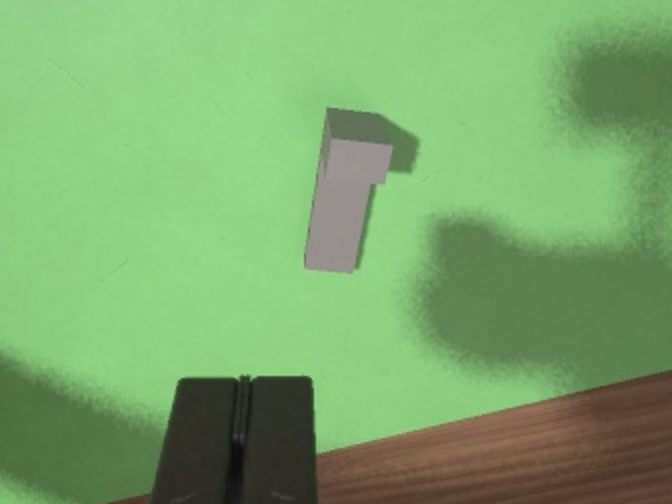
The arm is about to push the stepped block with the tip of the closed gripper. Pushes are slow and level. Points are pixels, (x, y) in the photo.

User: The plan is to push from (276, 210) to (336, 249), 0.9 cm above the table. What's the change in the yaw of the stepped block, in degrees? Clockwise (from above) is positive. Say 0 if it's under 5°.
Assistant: -32
